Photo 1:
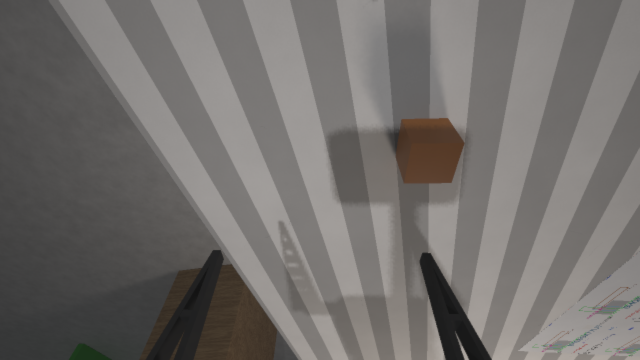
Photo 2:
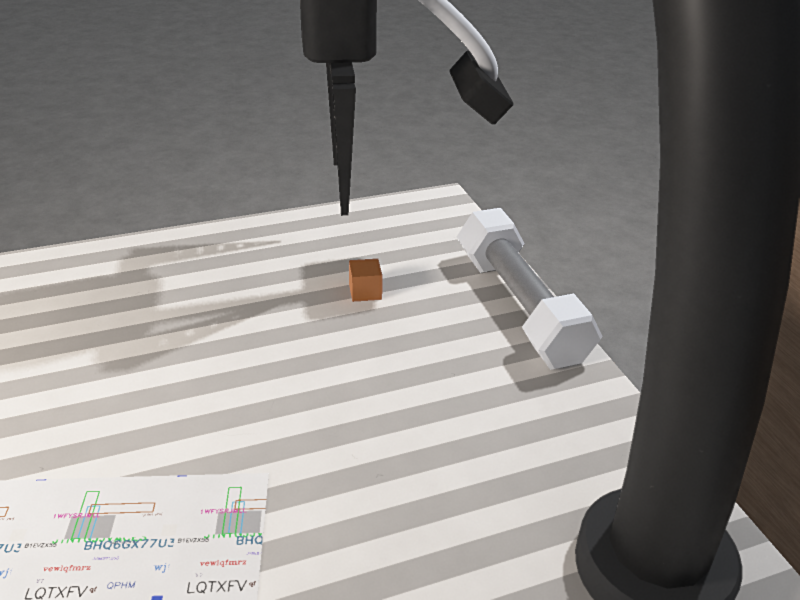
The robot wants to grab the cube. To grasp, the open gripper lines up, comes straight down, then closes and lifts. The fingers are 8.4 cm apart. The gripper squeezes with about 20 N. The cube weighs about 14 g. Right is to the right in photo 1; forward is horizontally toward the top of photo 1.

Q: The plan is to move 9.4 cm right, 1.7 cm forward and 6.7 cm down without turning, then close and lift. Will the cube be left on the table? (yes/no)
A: yes
